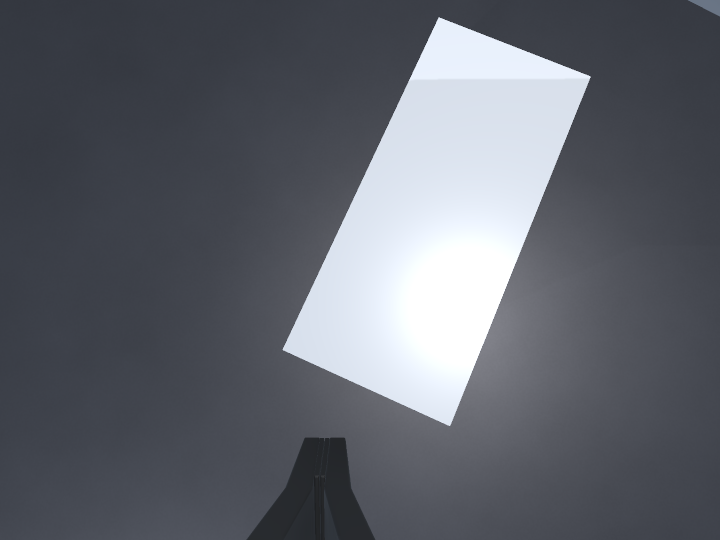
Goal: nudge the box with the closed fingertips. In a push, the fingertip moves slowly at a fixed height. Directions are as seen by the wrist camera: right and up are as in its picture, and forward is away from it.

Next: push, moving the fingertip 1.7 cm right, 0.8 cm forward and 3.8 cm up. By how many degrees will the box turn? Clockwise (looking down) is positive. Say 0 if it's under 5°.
0
